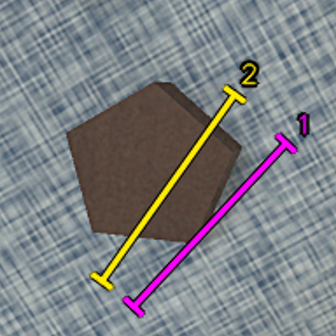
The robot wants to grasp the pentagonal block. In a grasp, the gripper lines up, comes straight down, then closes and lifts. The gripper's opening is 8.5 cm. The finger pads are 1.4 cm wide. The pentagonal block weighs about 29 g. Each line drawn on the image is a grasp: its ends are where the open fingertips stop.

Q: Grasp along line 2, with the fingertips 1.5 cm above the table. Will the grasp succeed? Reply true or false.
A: true
